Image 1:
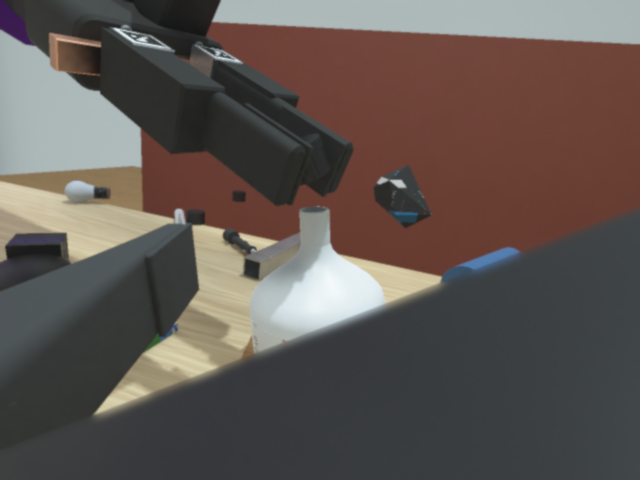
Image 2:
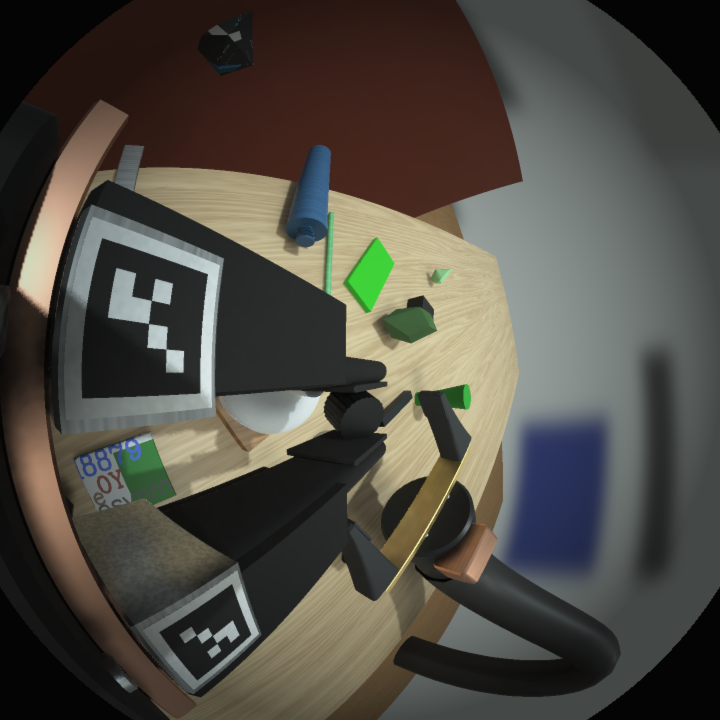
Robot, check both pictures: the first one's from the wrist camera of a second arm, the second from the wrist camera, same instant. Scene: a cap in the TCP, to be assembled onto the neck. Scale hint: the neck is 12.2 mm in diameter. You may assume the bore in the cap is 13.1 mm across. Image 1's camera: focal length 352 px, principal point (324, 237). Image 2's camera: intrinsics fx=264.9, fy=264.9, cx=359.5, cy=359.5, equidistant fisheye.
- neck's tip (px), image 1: (314, 209)
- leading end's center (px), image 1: (308, 175)
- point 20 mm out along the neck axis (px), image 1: (312, 159)
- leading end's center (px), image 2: (345, 404)
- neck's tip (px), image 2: (314, 382)
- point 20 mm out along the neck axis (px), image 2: (345, 384)
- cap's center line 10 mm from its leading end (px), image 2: (359, 417)
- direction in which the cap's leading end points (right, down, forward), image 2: [-0.53, -0.32, 0.79]
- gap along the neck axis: 14.9 mm
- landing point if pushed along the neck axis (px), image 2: (322, 400)
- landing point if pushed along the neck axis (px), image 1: (310, 214)
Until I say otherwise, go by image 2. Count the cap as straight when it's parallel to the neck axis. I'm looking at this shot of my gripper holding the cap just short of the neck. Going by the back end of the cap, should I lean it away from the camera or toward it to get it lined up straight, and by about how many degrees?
Away from the camera, 5.2°
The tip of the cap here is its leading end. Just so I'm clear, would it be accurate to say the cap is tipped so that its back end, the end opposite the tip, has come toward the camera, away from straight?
Yes
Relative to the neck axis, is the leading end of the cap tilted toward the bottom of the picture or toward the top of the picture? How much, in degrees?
21.8° up
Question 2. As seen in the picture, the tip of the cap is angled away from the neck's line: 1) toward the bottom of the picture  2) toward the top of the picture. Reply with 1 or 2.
2
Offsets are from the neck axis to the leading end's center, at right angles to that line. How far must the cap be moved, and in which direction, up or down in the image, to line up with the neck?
7.1 mm up
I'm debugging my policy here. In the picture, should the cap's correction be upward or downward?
Upward
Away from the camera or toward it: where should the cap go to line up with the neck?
Toward it
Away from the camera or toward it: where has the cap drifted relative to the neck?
Away from it
